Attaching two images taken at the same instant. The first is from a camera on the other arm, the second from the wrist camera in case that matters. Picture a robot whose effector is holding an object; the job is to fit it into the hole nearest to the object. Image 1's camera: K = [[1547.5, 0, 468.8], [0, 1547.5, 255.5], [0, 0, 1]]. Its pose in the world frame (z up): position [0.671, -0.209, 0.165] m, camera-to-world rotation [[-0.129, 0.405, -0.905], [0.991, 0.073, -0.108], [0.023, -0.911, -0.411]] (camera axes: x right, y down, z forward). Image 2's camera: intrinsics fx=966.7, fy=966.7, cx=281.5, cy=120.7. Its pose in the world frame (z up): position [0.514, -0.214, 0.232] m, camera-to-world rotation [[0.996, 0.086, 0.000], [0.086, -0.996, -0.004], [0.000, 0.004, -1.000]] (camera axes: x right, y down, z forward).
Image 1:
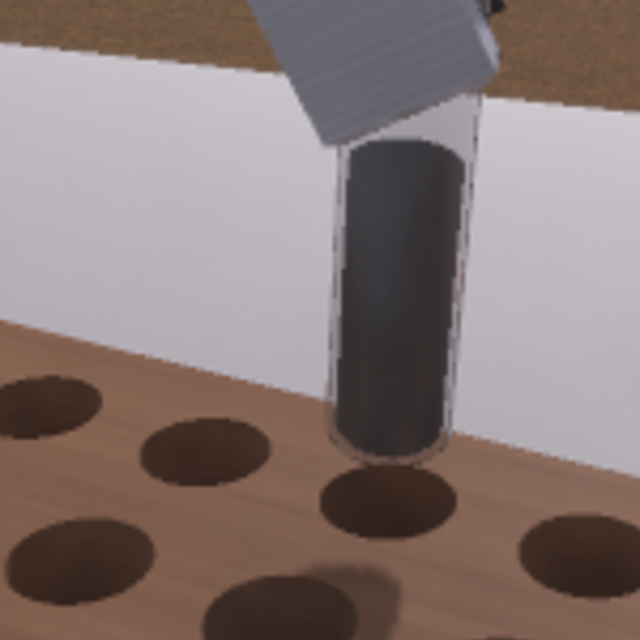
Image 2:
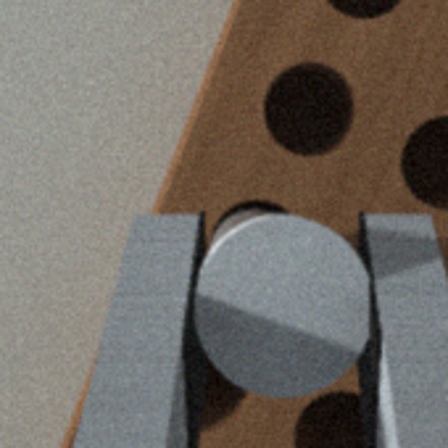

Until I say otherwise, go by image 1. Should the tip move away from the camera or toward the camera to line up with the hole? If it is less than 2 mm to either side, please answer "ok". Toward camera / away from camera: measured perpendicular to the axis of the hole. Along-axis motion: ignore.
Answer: ok
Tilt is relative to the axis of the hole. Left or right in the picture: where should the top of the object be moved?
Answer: Left
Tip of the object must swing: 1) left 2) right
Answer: 2
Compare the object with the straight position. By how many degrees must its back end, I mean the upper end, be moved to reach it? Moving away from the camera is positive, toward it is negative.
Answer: +5°
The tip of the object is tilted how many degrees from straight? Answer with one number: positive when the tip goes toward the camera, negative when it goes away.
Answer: -5°
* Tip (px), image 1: (388, 434)
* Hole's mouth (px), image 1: (388, 500)
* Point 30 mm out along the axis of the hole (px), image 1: (388, 280)
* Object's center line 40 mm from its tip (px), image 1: (408, 133)
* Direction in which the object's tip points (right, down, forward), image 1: [-0.08, 0.87, 0.48]
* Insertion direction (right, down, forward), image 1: [-0.02, 0.91, 0.41]
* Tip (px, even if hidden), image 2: (254, 254)
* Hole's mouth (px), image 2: (257, 247)
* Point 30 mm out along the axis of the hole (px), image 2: (251, 274)
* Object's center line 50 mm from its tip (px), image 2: (274, 288)
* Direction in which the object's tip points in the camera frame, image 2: [-0.07, 0.06, 1.00]
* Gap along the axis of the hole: 9.3 mm
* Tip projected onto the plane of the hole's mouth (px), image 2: (256, 247)
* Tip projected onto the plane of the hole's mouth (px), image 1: (388, 499)
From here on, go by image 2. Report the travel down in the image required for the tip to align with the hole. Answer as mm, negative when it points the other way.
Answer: 0.0
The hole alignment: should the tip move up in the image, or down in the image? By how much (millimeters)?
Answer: 0.0 mm
